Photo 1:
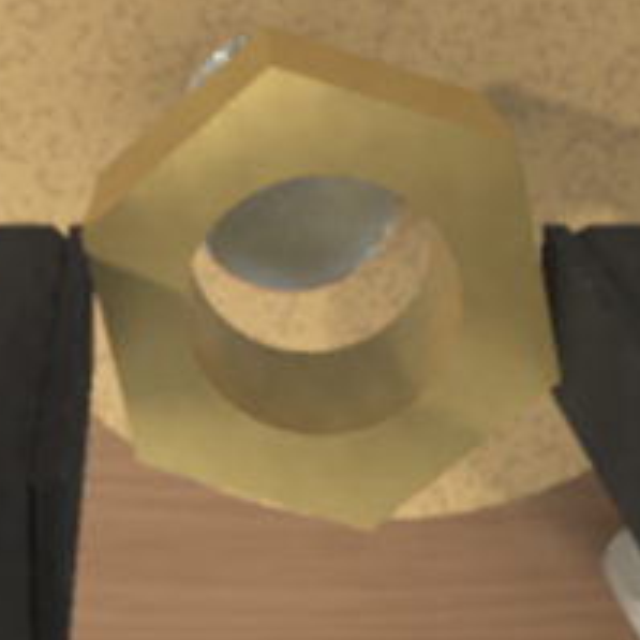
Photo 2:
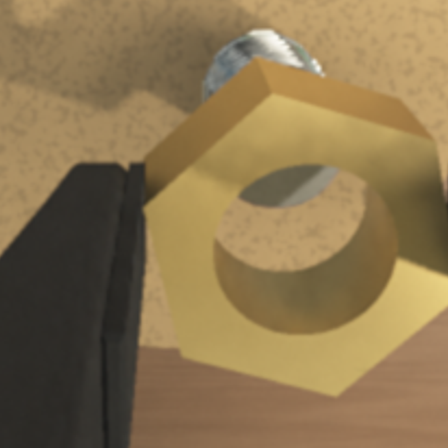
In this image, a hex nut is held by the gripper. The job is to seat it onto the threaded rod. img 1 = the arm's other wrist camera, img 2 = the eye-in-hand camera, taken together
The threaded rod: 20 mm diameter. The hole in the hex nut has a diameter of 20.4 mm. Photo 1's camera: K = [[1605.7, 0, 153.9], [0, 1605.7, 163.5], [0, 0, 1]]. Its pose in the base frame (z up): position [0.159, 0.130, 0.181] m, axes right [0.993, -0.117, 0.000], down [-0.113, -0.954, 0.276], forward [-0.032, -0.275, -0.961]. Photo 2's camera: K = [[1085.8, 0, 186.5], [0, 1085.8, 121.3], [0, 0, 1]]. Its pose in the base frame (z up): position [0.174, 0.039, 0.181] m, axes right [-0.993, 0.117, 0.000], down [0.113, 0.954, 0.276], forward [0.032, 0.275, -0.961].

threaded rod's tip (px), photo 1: (291, 200)
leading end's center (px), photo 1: (310, 237)
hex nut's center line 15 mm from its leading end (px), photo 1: (320, 298)
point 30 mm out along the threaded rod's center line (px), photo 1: (323, 318)
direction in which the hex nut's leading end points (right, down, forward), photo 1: [0.04, -0.26, 0.96]
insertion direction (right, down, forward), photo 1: [0.00, -0.28, 0.96]
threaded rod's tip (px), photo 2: (277, 145)
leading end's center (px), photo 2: (285, 196)
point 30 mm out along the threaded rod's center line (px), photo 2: (299, 225)
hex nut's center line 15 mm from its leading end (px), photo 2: (303, 244)
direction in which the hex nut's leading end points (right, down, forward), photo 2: [-0.04, -0.29, 0.96]
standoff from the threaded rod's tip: 16.0 mm
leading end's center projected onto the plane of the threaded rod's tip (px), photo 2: (275, 156)
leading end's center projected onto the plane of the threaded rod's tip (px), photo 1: (294, 182)

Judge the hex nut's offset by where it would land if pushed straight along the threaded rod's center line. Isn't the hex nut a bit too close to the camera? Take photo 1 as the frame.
Yes

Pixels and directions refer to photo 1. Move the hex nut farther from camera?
Yes

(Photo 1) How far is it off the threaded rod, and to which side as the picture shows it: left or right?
0.7 mm to the right

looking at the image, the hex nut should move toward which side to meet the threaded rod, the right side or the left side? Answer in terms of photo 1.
the left side

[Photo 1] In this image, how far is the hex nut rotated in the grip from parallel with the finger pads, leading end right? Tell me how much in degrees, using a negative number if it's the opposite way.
2

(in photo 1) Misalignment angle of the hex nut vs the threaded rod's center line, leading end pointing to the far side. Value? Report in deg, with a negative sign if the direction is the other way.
2
